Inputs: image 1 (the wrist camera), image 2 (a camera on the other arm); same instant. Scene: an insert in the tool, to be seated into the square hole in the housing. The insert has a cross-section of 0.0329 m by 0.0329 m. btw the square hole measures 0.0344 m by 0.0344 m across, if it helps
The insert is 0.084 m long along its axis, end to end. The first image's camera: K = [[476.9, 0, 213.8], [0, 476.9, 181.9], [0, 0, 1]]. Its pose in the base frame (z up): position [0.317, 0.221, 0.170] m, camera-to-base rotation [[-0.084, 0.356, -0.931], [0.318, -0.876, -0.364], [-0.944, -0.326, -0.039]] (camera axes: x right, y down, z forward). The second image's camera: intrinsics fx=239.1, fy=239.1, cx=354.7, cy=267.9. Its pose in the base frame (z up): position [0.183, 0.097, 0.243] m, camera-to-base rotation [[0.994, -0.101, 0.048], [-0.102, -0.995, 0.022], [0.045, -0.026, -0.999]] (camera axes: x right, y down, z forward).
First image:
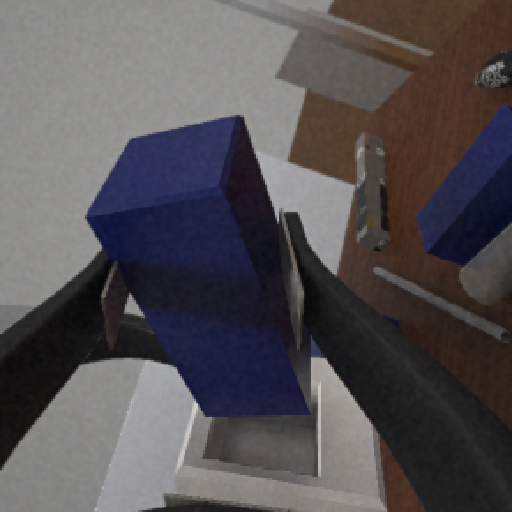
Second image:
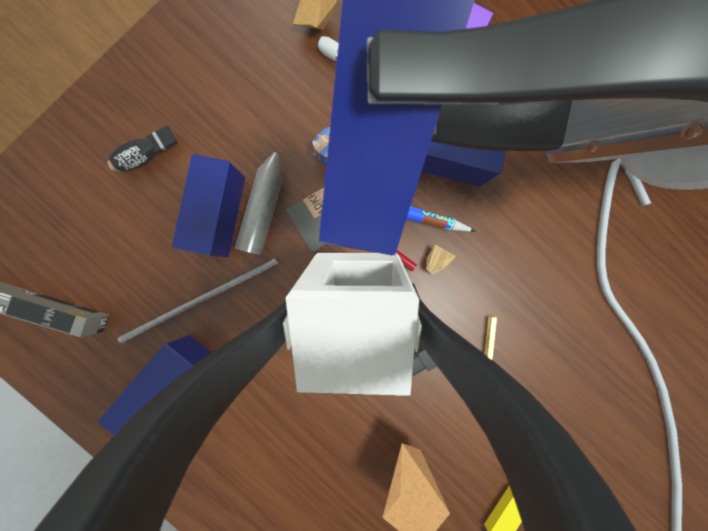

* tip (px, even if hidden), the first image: [261, 368]
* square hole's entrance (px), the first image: [266, 417]
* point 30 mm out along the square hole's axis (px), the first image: [265, 350]
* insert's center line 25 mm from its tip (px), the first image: [239, 319]
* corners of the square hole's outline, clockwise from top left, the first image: [225, 372], [318, 383], [317, 474], [206, 456]
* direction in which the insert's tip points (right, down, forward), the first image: [0.32, 0.79, 0.52]
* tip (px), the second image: [358, 234]
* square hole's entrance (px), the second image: [362, 271]
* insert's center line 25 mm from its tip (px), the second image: [369, 181]
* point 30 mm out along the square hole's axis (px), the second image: [362, 212]
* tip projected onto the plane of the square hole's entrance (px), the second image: [358, 272]
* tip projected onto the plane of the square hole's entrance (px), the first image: [262, 411]
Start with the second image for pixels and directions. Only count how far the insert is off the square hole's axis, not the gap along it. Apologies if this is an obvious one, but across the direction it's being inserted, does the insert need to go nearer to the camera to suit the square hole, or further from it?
further
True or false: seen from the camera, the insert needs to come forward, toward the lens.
False
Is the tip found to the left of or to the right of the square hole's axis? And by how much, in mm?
2 mm left
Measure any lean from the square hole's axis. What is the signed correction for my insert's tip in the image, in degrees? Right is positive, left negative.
11°
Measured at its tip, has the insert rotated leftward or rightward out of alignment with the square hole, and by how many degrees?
Leftward, 11°
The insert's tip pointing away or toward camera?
away
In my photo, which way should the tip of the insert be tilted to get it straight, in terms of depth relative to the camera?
Toward the camera
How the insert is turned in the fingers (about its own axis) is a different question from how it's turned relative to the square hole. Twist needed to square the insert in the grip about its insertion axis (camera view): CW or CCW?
CCW
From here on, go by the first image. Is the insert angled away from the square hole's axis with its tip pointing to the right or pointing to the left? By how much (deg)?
15° right
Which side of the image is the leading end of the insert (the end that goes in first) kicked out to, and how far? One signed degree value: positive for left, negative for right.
-15°
